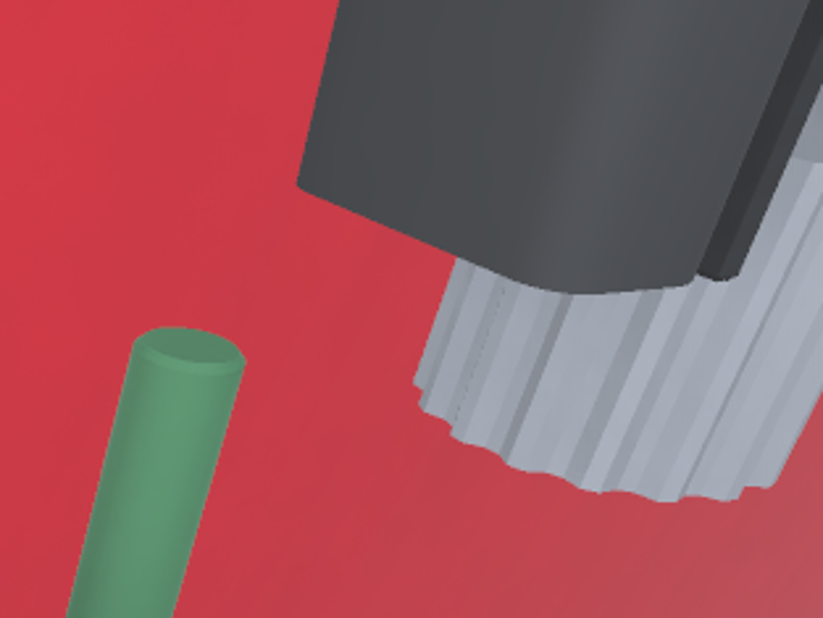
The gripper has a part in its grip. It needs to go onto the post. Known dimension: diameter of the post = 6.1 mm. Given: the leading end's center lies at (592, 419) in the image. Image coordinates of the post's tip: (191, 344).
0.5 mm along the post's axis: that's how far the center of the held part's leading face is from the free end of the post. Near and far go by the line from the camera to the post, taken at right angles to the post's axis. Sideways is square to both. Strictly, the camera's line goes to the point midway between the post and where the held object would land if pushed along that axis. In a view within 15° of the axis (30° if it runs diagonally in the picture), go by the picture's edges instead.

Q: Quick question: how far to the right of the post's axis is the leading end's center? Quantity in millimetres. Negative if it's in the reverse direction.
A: 20.2

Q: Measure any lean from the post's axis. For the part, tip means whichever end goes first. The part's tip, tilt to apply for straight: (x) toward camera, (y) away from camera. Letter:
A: x

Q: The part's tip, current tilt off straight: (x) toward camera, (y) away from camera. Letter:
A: y
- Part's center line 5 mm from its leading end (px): (630, 329)
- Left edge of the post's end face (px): (144, 334)
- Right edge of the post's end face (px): (238, 355)
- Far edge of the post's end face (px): (200, 330)
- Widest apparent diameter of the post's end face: 97 px
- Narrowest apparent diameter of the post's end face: 33 px
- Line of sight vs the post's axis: 70 deg
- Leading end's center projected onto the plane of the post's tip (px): (588, 427)
